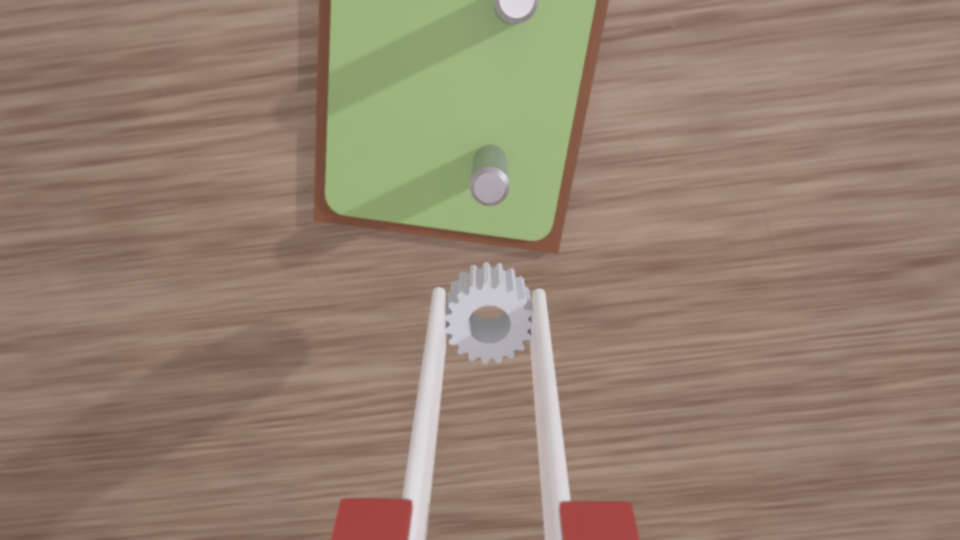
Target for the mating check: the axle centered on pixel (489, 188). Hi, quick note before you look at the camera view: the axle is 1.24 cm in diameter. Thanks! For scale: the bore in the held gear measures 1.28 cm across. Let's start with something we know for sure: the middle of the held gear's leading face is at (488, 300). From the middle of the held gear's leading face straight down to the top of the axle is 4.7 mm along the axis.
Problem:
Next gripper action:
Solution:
Move the held gear 35.9 mm towards the camera. Then guide it straight on.
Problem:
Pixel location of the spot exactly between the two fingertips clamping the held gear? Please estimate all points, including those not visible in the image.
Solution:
(488, 313)
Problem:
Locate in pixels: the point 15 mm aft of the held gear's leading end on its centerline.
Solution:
(489, 322)
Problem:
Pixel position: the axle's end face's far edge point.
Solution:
(489, 202)
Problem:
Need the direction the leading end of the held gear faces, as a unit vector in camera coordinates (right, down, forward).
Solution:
[-0.01, -0.39, 0.92]
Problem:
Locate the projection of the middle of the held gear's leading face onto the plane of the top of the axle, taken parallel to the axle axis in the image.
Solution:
(488, 294)
